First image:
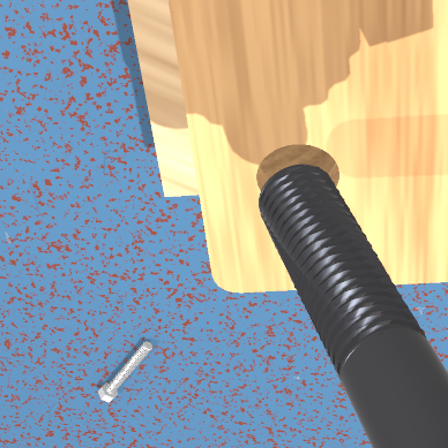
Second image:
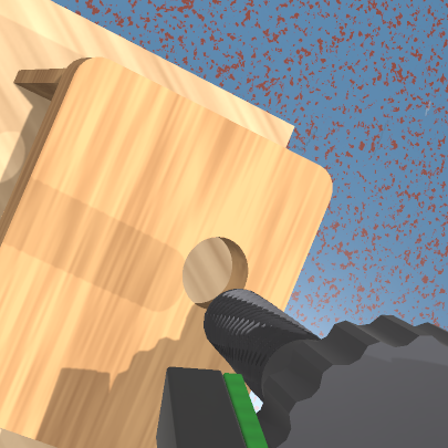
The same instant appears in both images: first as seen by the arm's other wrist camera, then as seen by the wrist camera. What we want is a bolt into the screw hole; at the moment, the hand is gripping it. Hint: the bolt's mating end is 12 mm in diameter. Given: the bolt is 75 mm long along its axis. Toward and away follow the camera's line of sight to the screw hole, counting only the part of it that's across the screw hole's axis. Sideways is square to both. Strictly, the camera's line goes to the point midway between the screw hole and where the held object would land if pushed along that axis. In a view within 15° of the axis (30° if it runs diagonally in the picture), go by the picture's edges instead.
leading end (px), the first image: (295, 196)
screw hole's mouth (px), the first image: (297, 176)
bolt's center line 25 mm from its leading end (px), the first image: (349, 296)
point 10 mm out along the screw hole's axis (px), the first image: (299, 217)
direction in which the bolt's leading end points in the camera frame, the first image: [-0.16, -0.58, 0.80]
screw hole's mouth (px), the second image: (215, 273)
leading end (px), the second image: (237, 321)
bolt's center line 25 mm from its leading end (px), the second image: (277, 357)
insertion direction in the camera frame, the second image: [-0.32, -0.09, 0.94]
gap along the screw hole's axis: 12.4 mm
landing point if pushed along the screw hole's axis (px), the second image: (203, 306)
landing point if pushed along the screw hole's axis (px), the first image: (293, 145)

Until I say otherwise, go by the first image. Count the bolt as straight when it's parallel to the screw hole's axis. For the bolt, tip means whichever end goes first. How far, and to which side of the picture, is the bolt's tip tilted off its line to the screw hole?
15.4° to the left

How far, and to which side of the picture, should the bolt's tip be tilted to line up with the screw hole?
15.4° to the right

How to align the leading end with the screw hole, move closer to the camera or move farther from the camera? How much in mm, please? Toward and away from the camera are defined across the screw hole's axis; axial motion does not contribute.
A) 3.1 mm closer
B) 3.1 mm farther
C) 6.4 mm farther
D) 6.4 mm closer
C

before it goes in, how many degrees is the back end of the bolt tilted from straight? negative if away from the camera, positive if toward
+6.0°
